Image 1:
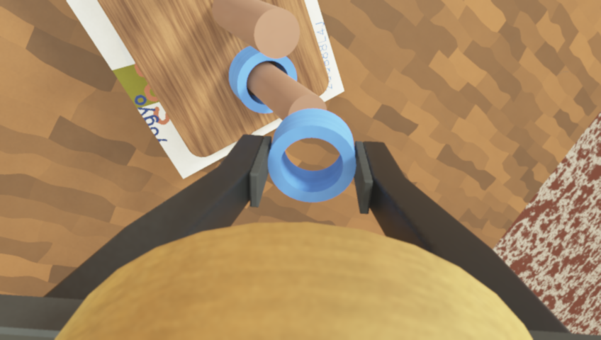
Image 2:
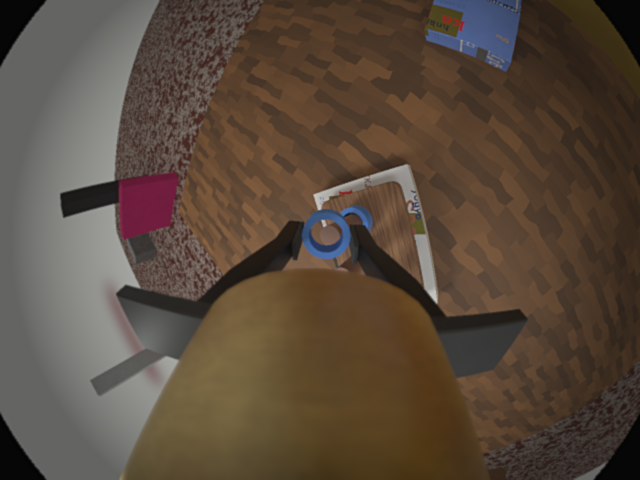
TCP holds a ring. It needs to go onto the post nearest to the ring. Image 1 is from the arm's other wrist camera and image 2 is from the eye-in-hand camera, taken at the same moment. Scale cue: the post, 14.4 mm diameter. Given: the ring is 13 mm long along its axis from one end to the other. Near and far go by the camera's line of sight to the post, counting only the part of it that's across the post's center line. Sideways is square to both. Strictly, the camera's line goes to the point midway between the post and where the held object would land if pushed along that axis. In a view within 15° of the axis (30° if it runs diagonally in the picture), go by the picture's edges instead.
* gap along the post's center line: 10 mm
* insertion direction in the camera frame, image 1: [-0.41, -0.44, 0.80]
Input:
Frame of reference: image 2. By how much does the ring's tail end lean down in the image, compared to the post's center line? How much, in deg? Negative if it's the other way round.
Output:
13
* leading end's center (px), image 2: (326, 230)
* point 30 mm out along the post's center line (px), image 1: (353, 151)
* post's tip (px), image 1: (307, 115)
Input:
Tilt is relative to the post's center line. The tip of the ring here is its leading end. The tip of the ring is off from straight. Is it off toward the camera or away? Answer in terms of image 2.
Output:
away
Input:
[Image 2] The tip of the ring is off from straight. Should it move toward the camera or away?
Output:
toward
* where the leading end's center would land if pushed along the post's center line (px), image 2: (333, 226)
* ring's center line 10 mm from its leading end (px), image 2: (326, 235)
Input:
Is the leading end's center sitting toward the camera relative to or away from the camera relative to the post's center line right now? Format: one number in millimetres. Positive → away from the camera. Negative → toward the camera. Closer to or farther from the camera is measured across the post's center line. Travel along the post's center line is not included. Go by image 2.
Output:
-6
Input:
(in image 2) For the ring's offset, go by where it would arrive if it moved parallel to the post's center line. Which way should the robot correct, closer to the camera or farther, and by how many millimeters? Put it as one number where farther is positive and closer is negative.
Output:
+6 mm
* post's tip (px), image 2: (329, 236)
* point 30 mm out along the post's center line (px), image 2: (304, 250)
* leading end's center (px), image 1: (312, 146)
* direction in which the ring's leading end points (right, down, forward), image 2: [0.04, -0.29, 0.95]
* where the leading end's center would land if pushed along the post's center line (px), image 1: (300, 134)
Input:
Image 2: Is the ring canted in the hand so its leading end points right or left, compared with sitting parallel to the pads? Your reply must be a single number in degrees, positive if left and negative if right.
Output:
0
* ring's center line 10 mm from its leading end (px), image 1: (311, 161)
